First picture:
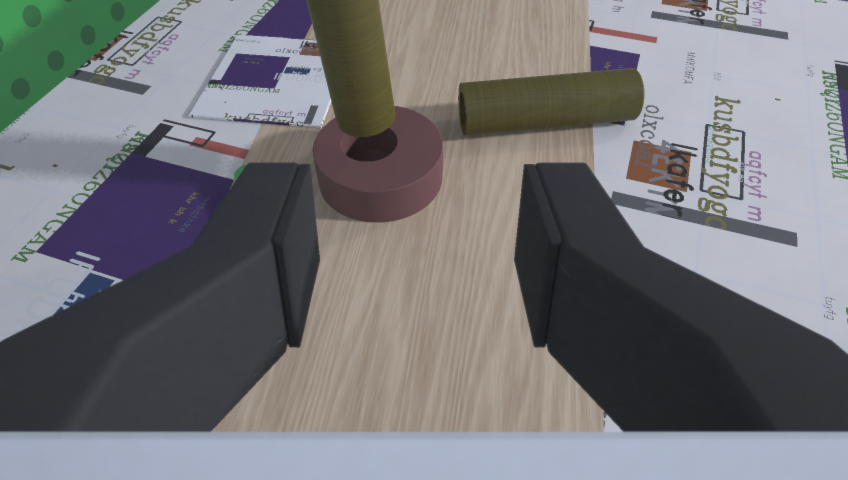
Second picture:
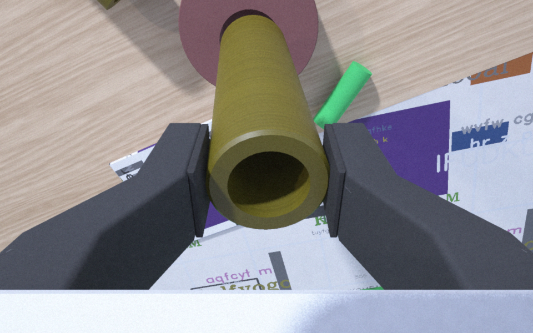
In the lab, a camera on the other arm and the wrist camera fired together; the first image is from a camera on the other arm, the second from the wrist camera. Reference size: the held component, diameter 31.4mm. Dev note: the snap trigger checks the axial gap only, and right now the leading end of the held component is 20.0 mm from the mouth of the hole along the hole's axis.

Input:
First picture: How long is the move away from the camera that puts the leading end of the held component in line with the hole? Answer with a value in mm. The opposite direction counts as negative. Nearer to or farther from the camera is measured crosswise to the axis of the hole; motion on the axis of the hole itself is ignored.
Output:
2.9
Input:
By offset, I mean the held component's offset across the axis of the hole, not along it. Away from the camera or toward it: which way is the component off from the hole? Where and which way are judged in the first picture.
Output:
toward
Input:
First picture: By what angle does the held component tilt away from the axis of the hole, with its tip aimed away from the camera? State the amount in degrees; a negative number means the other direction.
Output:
1
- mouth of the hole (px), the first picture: [368, 142]
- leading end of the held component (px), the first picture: [365, 116]
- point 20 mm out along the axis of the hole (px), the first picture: [365, 113]
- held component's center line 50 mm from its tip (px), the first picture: [349, 33]
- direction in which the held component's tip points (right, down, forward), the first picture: [0.09, 0.62, 0.78]
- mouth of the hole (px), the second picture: [250, 41]
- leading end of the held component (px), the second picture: [253, 49]
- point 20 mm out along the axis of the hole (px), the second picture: [248, 52]
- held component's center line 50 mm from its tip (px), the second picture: [258, 92]
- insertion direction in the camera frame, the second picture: [0.00, -0.54, 0.84]
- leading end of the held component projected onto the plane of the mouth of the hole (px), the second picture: [254, 38]
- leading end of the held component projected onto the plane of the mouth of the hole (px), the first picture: [368, 145]
